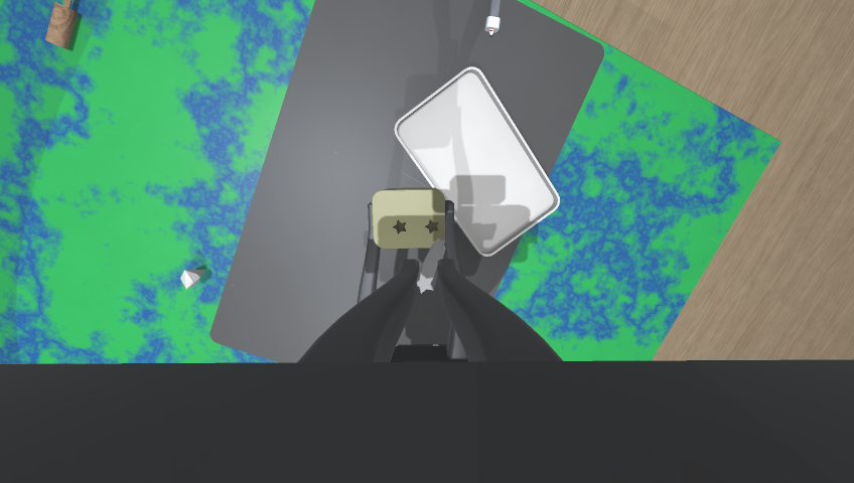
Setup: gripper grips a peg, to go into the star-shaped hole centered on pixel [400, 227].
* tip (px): x=439, y=243
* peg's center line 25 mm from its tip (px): x=436, y=252
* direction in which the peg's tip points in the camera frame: [0.13, -0.19, 0.97]
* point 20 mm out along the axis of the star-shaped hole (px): x=397, y=232

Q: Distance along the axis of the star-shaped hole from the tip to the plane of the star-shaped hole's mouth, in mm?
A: Can't tell exactly from nearly end-on: probably 0 to 10 mm. A look from the side would help.
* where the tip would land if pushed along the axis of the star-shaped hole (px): x=439, y=243
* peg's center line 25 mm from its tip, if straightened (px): x=441, y=252

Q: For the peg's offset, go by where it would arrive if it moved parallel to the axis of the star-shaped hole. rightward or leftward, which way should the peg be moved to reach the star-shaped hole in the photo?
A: leftward

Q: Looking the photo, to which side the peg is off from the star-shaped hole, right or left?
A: Right

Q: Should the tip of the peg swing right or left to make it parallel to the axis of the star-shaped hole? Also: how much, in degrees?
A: 6.4° left

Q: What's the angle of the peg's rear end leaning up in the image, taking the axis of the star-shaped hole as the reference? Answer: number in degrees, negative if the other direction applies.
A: +0.3

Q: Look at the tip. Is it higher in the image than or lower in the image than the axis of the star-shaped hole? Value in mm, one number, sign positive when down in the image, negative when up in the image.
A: +10

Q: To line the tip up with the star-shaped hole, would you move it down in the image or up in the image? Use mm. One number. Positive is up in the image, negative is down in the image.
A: +10
